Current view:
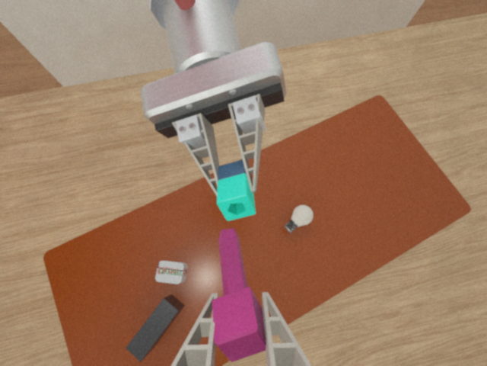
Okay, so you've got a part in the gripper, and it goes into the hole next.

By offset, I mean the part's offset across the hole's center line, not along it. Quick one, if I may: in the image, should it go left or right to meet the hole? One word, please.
right
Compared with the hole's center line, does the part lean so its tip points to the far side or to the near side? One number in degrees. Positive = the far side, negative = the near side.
10
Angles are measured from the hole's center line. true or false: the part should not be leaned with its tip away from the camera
true
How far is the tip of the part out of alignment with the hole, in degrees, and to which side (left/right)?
6 degrees, left
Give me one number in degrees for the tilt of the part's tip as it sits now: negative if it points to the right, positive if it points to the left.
+6°
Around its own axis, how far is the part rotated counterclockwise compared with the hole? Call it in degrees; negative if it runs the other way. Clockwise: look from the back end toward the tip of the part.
0
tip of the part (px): (228, 235)
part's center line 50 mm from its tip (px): (238, 313)
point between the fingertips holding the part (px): (240, 296)
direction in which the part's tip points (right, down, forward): [-0.15, -0.51, 0.84]
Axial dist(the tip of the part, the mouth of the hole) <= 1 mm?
no
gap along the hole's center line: 21 mm
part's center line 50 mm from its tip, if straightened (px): (228, 323)
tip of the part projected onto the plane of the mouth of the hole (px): (228, 209)
